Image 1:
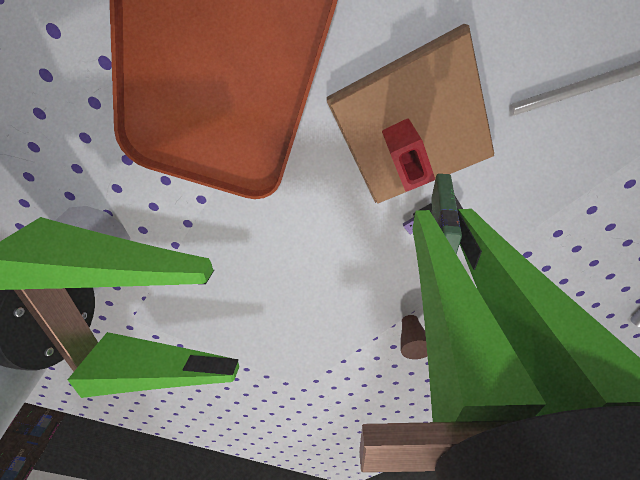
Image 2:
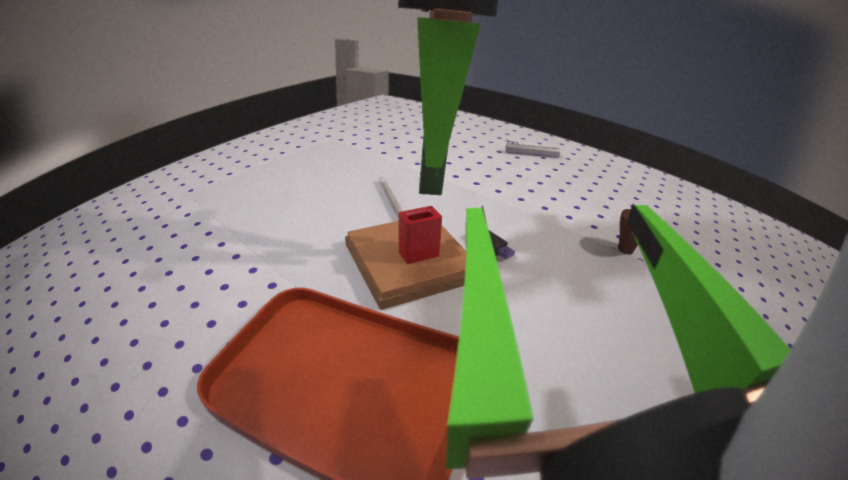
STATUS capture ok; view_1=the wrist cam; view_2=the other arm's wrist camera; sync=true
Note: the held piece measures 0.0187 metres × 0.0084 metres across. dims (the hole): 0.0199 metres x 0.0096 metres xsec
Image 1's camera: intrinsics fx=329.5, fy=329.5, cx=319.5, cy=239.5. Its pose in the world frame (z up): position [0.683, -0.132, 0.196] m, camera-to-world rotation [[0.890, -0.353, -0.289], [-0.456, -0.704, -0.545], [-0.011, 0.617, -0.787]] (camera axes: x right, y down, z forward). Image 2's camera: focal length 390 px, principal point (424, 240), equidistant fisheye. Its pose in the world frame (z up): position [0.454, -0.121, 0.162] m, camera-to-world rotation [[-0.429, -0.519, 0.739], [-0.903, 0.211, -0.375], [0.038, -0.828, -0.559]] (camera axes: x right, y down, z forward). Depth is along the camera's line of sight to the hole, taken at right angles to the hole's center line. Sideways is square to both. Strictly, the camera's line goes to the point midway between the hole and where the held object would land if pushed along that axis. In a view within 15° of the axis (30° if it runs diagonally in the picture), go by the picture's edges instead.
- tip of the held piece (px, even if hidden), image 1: (440, 187)
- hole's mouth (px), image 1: (413, 167)
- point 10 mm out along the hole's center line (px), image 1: (417, 174)
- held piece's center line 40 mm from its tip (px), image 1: (446, 228)
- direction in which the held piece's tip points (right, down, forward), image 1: [0.21, -0.64, 0.74]
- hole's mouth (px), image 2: (420, 214)
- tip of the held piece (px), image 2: (430, 191)
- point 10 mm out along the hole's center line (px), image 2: (420, 203)
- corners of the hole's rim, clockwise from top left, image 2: (406, 213), (429, 209), (434, 214), (411, 219)
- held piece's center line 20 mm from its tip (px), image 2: (432, 171)
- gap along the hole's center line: 12.7 mm
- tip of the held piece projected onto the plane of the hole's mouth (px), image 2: (429, 205)
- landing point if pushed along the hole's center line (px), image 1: (435, 177)
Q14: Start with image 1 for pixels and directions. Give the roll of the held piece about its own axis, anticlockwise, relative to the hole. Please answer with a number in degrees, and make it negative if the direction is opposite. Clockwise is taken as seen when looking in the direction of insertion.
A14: -25
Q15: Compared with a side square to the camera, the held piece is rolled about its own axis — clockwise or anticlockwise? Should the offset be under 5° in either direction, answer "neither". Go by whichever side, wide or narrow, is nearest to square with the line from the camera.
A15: clockwise
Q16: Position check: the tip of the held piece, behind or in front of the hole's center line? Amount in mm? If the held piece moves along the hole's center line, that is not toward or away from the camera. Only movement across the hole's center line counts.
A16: behind, 14.2 mm
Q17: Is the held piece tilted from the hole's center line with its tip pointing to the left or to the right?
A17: right
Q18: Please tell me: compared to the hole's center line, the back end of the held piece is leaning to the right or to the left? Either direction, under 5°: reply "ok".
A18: left
